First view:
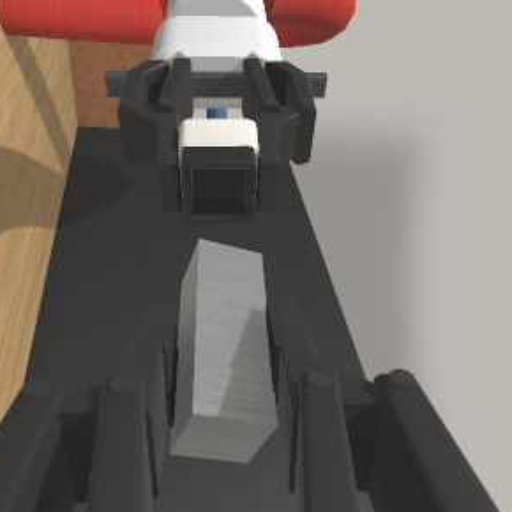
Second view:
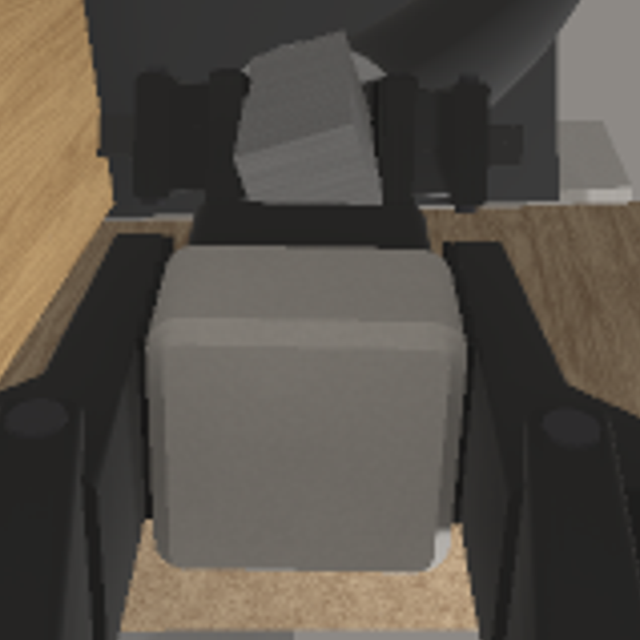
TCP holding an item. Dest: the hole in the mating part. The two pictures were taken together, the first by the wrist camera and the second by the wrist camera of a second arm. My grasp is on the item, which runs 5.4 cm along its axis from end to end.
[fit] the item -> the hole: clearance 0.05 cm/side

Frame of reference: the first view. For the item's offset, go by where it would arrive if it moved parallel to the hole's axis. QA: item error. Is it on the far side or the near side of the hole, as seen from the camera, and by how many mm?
Near side, 6 mm

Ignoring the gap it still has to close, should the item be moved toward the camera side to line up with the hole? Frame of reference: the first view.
No

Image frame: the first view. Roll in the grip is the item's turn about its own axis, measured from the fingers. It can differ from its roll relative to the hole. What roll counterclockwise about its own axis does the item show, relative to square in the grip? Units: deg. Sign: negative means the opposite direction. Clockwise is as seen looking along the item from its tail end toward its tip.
-19

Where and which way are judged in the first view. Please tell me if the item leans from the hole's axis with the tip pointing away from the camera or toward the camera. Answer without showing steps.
Away

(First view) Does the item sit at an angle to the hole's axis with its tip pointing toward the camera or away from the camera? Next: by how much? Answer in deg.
Away, 2°

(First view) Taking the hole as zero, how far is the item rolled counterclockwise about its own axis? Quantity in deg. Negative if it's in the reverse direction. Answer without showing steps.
-19
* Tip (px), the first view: (220, 268)
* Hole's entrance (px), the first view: (219, 195)
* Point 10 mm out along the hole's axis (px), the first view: (219, 213)
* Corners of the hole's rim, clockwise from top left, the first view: (190, 173), (247, 172), (245, 216), (193, 217)
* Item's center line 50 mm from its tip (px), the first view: (221, 423)
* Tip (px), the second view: (311, 195)
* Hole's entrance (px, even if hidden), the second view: (308, 304)
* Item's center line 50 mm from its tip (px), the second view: (312, 94)
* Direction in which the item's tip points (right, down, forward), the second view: [0.02, 0.37, -0.93]
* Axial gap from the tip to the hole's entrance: 42 mm
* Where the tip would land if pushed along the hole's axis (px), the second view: (307, 346)
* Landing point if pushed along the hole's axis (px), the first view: (219, 182)
